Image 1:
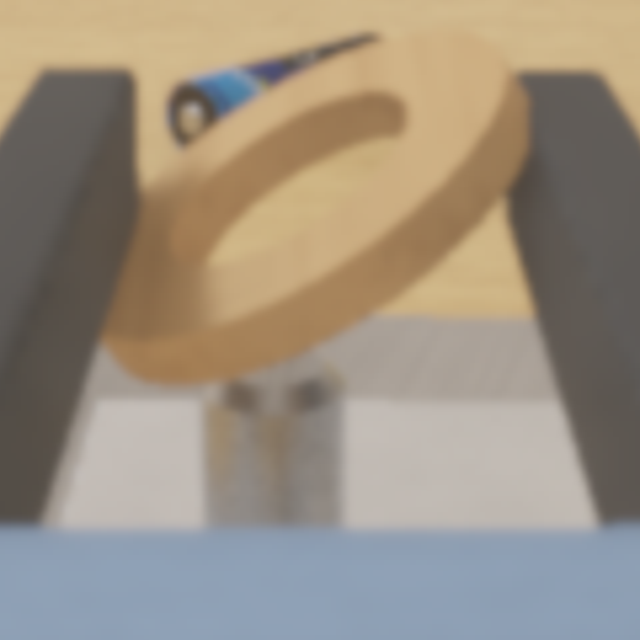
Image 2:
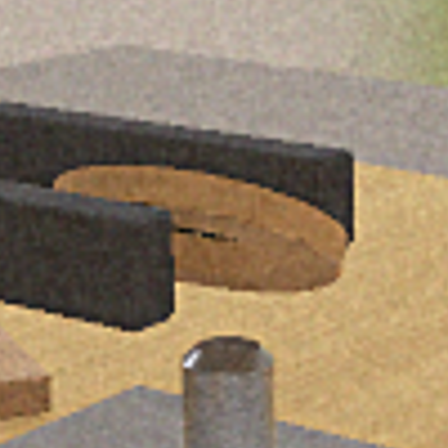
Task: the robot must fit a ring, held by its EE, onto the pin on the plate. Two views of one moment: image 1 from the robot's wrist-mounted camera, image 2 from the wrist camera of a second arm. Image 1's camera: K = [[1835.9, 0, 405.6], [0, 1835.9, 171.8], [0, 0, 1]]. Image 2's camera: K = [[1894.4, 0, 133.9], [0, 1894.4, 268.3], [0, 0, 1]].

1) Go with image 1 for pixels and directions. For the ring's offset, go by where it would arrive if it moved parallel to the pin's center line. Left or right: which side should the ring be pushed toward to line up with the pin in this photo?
left
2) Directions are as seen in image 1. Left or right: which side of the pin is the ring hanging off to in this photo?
right
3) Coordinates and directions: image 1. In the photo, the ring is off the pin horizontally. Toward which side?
The right side
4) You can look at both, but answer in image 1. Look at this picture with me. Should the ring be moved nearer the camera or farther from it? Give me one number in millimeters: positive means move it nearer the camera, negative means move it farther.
-3 mm
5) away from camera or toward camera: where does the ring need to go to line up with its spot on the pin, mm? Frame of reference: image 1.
away from camera, 3 mm
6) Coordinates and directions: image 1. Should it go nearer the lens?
No
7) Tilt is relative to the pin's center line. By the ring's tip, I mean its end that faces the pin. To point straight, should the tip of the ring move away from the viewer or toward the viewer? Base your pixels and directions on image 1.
toward
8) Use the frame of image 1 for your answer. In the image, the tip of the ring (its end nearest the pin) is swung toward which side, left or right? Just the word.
right
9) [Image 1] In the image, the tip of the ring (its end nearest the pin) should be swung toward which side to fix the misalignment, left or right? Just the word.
left
